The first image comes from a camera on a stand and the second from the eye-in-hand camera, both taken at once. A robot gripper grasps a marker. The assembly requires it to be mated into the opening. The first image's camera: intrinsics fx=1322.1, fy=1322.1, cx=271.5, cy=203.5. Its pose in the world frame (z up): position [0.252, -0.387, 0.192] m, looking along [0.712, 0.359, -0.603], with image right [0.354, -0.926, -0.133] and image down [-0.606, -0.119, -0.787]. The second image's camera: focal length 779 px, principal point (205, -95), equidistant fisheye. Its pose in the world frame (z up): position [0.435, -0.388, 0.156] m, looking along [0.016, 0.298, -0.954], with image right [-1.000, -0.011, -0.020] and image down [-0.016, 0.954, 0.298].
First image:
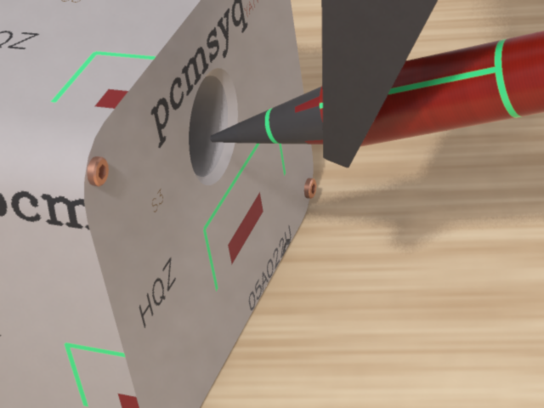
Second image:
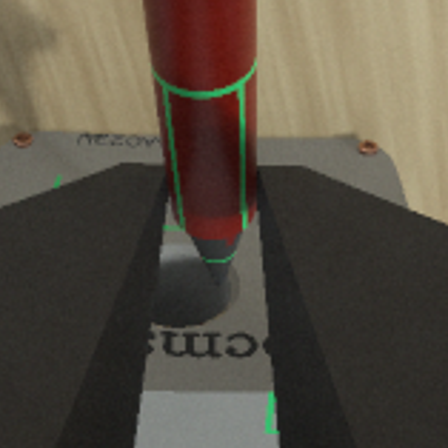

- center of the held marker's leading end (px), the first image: (212, 138)
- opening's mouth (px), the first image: (214, 127)
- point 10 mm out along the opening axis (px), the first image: (261, 132)
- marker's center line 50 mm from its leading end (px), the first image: (459, 88)
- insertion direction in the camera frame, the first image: [-0.93, -0.12, 0.36]
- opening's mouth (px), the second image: (178, 283)
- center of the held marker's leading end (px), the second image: (219, 283)
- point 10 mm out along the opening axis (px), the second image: (177, 245)
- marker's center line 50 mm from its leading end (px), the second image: (206, 105)
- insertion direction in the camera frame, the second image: [-0.01, 0.95, 0.30]
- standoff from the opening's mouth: 3.3 mm
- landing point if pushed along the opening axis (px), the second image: (219, 295)
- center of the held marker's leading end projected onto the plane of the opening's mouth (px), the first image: (196, 137)
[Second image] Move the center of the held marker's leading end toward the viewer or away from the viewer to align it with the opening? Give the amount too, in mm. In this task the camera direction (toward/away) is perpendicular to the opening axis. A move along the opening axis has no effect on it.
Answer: away, 3.1 mm
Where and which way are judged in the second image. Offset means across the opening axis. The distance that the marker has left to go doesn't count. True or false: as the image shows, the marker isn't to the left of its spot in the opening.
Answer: True
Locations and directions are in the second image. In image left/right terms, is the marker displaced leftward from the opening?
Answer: No
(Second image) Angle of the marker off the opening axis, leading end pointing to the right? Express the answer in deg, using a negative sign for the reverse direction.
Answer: 3
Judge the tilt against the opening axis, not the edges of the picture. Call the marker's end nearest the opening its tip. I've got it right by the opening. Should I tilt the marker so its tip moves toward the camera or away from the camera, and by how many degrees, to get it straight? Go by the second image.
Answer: Tip toward the camera, 17°
